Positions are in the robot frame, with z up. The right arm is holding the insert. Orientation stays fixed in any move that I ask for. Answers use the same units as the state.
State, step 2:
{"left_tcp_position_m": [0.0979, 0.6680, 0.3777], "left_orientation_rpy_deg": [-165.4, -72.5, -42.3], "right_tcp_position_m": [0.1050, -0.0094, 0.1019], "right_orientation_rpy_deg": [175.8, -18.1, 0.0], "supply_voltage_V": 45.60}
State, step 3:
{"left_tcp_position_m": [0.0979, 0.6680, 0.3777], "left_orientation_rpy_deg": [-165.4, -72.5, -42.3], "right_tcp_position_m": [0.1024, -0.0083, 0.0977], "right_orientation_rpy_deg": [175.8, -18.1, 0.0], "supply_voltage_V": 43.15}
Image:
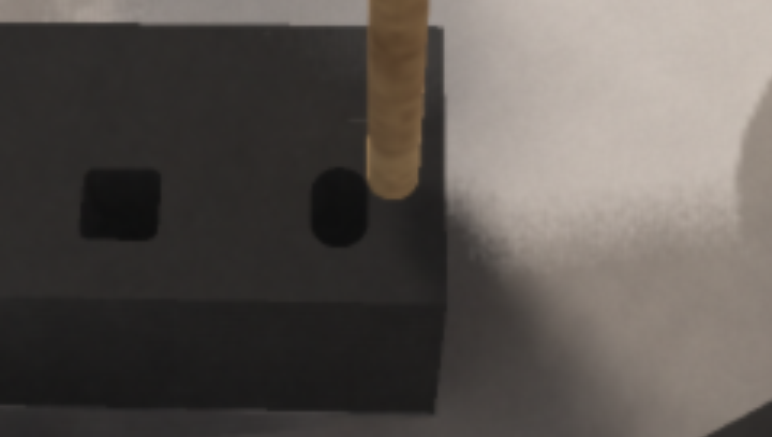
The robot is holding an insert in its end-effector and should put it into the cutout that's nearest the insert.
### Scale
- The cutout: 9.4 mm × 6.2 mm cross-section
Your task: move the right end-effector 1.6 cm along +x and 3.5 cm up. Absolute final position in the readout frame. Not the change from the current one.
[0.1184, -0.0083, 0.1327]
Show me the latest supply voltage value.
43.15 V
